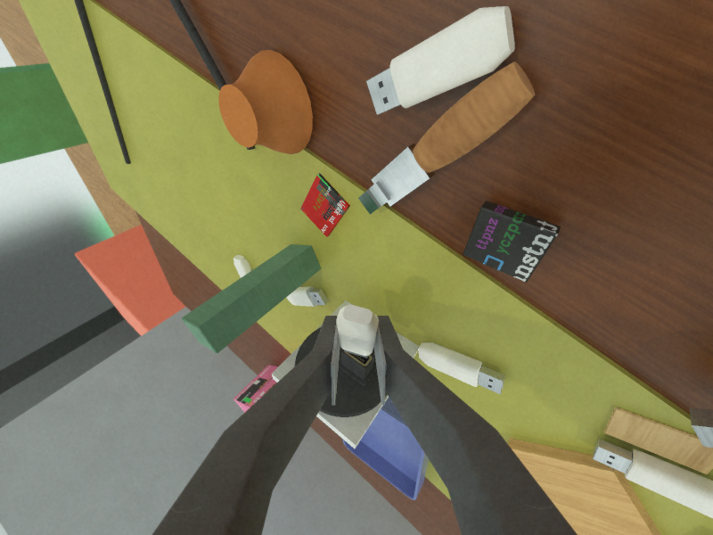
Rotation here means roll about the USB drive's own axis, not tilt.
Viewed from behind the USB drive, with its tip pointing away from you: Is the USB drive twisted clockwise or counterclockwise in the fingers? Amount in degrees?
Clockwise, 17°

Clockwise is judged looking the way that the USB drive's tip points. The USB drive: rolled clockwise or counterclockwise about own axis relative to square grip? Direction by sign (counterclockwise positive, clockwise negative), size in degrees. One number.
-17

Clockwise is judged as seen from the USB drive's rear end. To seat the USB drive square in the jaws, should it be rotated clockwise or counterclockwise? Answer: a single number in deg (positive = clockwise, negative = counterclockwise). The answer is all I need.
-17

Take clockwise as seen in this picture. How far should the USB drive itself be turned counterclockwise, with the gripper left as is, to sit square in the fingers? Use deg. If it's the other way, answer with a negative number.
17
